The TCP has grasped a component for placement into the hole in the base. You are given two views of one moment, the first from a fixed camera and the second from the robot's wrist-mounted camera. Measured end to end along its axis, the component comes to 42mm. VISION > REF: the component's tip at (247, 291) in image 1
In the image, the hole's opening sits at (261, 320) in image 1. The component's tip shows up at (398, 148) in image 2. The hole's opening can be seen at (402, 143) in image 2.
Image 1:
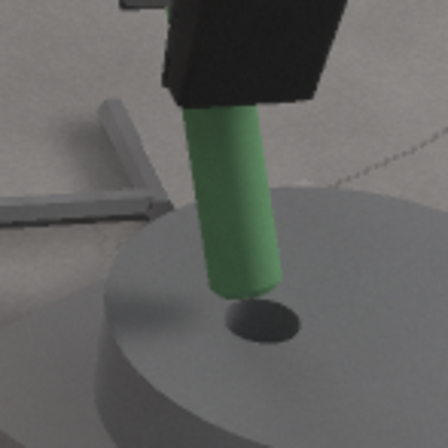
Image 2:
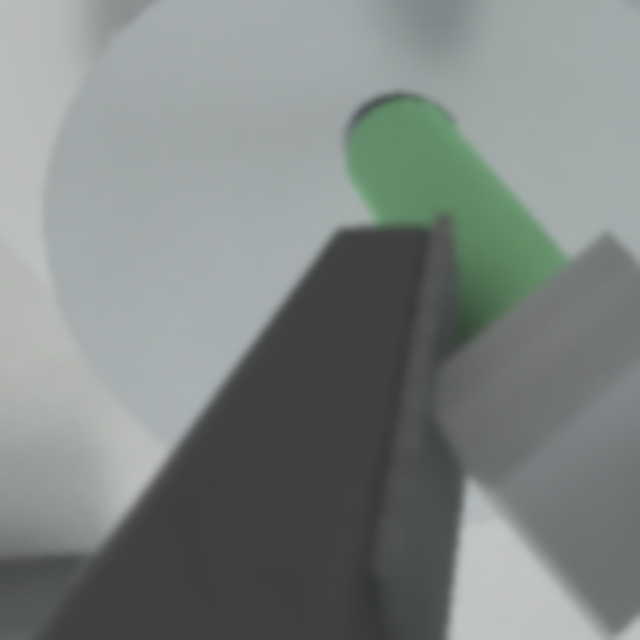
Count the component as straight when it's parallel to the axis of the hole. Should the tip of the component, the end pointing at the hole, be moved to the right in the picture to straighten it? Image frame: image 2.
Yes

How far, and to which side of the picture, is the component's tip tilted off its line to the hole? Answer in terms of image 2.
20° to the left

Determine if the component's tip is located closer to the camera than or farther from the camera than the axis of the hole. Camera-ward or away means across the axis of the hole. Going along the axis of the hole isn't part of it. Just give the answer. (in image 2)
closer

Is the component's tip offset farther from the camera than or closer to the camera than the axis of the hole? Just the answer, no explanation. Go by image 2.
closer

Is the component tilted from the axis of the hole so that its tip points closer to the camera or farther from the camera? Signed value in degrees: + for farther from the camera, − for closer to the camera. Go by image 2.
16
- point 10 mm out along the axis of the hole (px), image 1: (274, 244)
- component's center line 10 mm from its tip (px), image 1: (233, 201)
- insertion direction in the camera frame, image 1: [-0.03, 0.80, 0.60]
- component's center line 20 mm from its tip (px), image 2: (491, 273)
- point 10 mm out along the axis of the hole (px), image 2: (383, 228)
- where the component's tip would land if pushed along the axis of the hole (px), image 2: (404, 118)
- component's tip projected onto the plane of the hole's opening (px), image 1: (242, 320)
